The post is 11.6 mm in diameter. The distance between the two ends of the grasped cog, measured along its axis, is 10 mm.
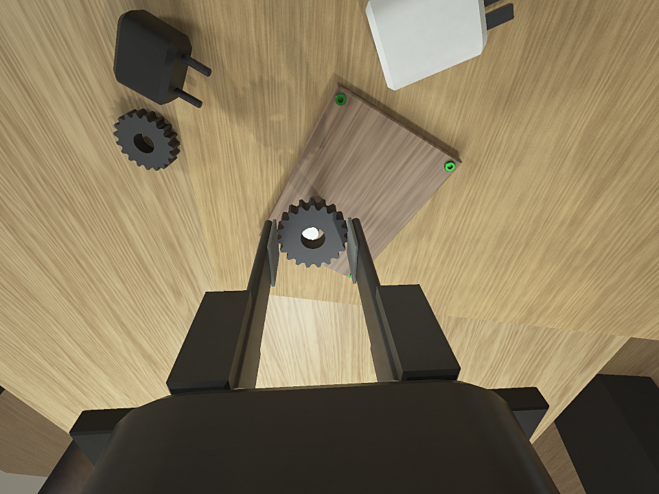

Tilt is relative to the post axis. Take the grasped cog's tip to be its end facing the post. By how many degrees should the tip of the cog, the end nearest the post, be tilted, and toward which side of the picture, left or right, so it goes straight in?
7° to the right

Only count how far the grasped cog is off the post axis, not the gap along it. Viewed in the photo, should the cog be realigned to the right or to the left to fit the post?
Left

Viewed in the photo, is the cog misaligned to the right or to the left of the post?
Right

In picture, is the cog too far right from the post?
Yes

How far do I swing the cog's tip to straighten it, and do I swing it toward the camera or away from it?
9°, toward the camera

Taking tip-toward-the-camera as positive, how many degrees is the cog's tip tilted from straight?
-9 degrees

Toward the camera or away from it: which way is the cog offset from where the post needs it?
Toward

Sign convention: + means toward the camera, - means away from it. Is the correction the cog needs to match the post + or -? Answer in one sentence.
The correction is -.

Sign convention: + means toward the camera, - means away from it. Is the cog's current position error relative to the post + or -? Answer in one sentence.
The error is +.
